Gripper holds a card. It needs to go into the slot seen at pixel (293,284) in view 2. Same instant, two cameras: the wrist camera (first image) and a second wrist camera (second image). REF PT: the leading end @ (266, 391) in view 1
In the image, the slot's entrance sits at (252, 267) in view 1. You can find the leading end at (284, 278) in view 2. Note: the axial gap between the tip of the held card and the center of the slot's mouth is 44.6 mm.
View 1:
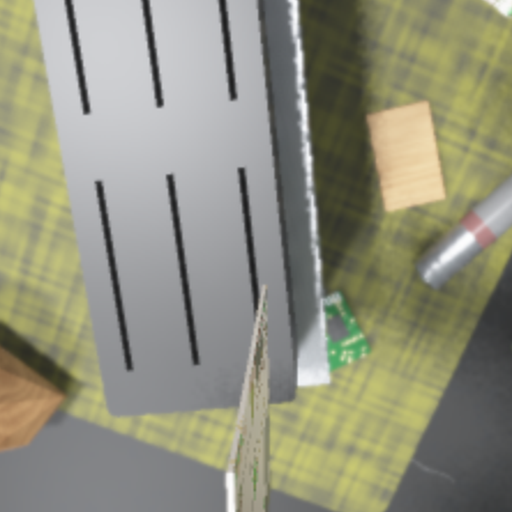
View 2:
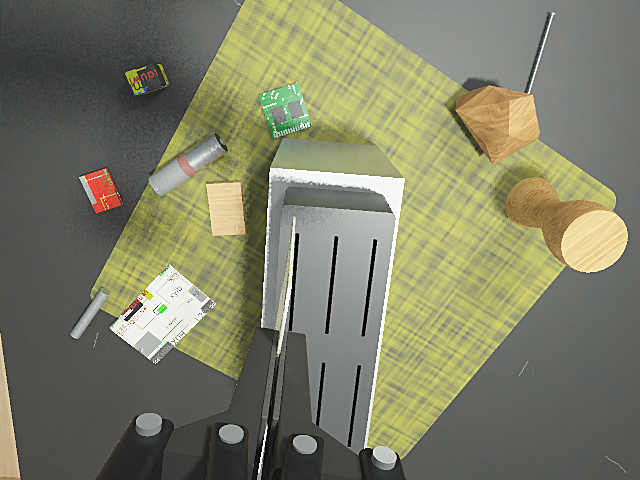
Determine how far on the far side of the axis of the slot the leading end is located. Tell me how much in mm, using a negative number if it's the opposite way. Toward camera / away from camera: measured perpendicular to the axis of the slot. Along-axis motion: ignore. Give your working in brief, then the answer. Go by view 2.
View 2: leading end at (284, 278), slot at (293, 284)
View 1: leading end at (266, 391), slot at (252, 267)
Let g be the gap along the axis, d the offset away from view 2's camera, and s the offset to the right in view 2
s ≈ -4.6 mm
In view 2 it looks -1.7 mm out along the axis: 0.4 g + 0.92 d + 0.02 s = -1.7
In view 1 it looks 27.7 mm out along the axis: 0.22 g - 0.92 d + 0.33 s = 27.7
Solving: g = 44.5 mm, d = -21.1 mm
Answer: -21.1
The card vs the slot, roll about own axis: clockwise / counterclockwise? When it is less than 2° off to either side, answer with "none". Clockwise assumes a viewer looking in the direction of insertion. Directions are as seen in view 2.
clockwise
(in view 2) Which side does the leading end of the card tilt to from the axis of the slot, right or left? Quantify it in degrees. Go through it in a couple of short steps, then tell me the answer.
Leading end at (284, 278)
50 mm back along its center line: (279, 327)
If it were straight, that would be at (275, 338)
The difference has a component of 2.1 px right
At about 3.07 px/mm, that's 2.1 / 3.07 = 0.7 mm
Its rear end leans asin(0.7 / 50) = 1° that way, so its leading end points left
Answer: left, 1°
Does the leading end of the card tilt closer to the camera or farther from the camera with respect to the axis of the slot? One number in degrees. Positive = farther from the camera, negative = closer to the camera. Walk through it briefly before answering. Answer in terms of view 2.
If it were straight, the card would be seen about 23° from end-on
It's seen about 18° from end-on
Its rear end leans 23 - 18 = 5° closer to the camera, so its leading end points farther from the camera
Answer: 5
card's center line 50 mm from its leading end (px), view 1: (252, 501)
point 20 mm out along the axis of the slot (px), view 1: (248, 283)
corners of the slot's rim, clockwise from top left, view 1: (238, 170), (244, 169), (266, 356), (259, 357)
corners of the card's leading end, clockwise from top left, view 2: (292, 219), (295, 220), (275, 334), (273, 334)
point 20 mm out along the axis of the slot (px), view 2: (292, 300)
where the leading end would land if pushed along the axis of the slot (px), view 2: (289, 244)
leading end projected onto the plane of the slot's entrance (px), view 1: (273, 338)
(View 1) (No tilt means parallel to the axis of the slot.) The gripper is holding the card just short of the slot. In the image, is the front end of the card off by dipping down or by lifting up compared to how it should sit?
up
